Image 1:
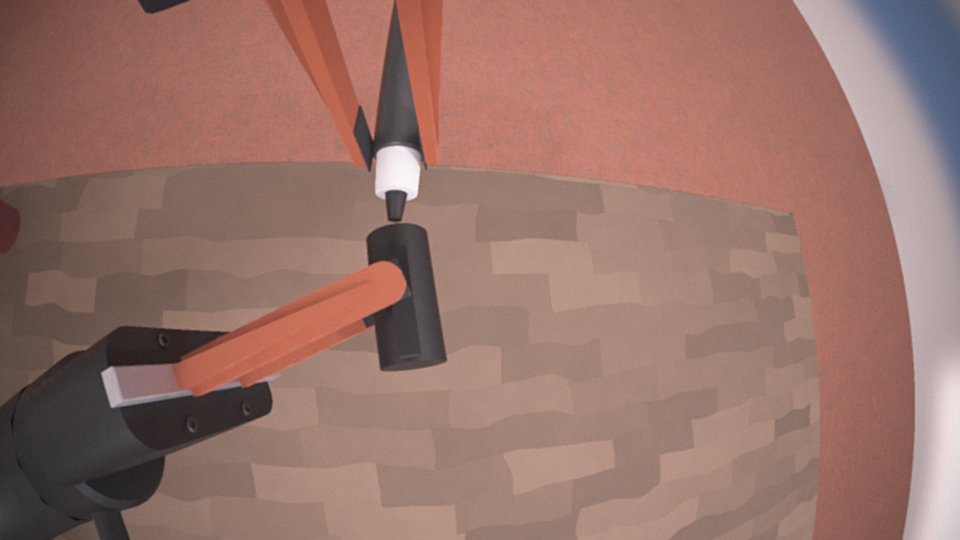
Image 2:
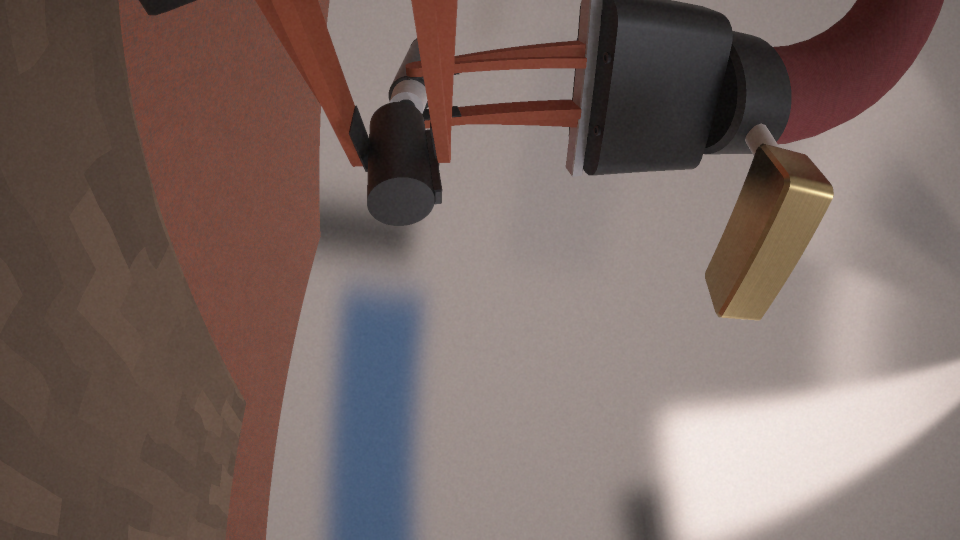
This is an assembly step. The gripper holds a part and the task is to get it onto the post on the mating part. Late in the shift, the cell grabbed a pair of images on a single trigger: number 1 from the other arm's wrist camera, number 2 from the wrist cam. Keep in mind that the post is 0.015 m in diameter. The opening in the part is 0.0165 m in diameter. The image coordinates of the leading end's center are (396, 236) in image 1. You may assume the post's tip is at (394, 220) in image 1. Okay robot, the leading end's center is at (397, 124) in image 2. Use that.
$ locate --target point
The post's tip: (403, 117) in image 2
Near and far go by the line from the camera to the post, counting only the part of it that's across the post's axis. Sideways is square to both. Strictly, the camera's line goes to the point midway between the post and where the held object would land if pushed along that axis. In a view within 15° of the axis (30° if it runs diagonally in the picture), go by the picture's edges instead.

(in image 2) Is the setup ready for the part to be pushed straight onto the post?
Not yet. Swing the part's tail end 11 degrees left and 6 degrees towards the camera, pivoting on its leading end. Shift the part 1.3 mm right and 1.2 mm towards the camera. Then slide it straight on.
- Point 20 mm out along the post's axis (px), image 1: (391, 283)
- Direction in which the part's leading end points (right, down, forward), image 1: [-0.18, -0.94, 0.30]
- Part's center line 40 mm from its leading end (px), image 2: (400, 201)
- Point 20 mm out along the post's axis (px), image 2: (395, 141)
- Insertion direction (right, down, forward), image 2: [-0.03, -0.72, 0.70]
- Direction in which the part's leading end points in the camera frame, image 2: [-0.17, -0.82, 0.55]
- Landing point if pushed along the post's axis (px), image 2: (398, 119)
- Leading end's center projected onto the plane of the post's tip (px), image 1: (397, 221)
